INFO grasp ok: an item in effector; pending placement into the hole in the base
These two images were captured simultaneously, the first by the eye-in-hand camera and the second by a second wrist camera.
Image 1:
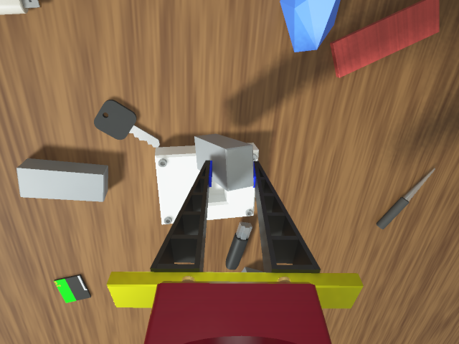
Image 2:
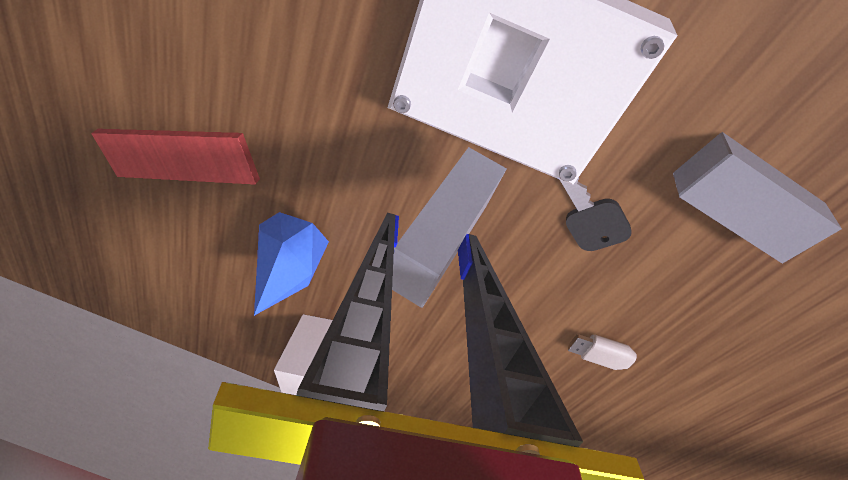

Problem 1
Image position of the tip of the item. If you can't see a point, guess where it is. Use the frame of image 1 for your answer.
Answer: [206, 151]
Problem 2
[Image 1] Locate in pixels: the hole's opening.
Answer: [216, 190]
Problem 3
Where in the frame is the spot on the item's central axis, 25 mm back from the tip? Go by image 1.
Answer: [218, 157]
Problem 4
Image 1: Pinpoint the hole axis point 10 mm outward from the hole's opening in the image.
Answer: [218, 196]
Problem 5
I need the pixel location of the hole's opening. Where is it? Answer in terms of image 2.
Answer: [501, 65]
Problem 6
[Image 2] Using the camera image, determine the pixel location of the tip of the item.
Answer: [478, 177]
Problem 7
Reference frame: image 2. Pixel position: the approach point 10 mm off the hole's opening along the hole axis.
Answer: [498, 77]
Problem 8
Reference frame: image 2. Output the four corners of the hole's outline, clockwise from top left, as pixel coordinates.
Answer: [492, 20], [541, 42], [509, 106], [464, 87]
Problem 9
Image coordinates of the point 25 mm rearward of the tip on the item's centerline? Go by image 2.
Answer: [451, 217]
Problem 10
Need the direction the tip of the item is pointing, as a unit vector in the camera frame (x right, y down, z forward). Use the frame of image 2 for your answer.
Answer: [0.47, -0.67, 0.57]
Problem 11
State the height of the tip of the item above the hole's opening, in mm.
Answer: 10.0
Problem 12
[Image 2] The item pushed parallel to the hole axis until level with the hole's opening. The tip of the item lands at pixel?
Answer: [481, 163]
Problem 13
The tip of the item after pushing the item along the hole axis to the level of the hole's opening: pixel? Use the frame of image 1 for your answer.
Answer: [204, 146]
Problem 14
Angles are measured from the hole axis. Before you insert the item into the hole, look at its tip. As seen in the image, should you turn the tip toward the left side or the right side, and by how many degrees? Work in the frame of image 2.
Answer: The left side, 15 degrees
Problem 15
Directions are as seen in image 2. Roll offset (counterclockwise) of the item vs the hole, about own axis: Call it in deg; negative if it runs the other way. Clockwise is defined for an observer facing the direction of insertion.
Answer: 1
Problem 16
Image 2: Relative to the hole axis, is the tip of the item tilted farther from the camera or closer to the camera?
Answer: closer
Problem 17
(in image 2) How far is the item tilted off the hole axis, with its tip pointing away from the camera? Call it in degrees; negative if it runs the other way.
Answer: -9
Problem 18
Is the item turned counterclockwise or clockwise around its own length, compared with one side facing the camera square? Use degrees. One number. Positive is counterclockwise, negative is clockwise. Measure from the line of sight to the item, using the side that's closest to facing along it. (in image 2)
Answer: 6
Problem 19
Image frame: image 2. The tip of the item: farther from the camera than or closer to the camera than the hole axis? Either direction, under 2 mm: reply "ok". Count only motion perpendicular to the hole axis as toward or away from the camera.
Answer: farther
